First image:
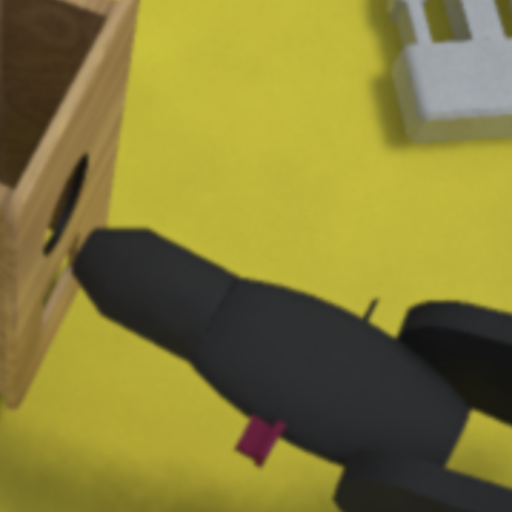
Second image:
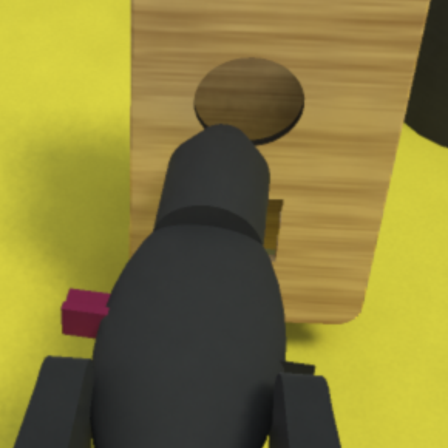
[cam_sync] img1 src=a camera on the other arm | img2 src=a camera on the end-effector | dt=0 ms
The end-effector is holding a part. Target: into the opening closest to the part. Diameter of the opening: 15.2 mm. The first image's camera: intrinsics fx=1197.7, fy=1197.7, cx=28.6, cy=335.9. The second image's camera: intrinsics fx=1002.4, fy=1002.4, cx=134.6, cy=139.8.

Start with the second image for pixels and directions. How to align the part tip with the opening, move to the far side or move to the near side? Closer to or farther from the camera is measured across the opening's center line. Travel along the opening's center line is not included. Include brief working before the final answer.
The second image: tip at (223, 145), opening at (249, 103)
The first image: tip at (84, 250), opening at (66, 205)
Let g be the gap along the axis, d the offset away from the second image's camera, and s the offset to the right in the second image
s ≈ -3.7 mm
In the second image it looks 5.5 mm out along the axis: 0.59 g + 0.81 d + 0.02 s = 5.5
In the first image it looks 4.6 mm out along the axis: 0.99 g + 0.16 d + 0.07 s = 4.6
Solving: g = 4.3 mm, d = 3.7 mm
Answer: Near side

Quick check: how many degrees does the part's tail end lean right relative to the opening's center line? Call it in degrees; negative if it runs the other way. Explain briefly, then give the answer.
Tip at (223, 145)
30 mm back along its center line: (196, 306)
If it were straight, that would be at (225, 309)
The difference has a component of 28.6 px left
At about 8.83 px/mm, that's 28.6 / 8.83 = 3.2 mm
Its tail end leans asin(3.2 / 30) = 6° that way, so its tip points right
Answer: -6

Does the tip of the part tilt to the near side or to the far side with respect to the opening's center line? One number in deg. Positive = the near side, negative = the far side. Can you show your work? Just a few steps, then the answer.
If it were straight, the part would be seen about 39° from end-on
It's seen about 38° from end-on
Its tail end leans 39 - 38 = 1° to the near side, so its tip points to the far side
Answer: -1
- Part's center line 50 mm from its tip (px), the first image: (419, 429)
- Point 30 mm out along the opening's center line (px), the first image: (273, 289)
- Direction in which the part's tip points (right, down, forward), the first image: [-0.86, -0.48, 0.20]
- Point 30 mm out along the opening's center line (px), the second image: (256, 258)
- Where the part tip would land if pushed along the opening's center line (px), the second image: (223, 125)
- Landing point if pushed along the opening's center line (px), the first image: (55, 238)
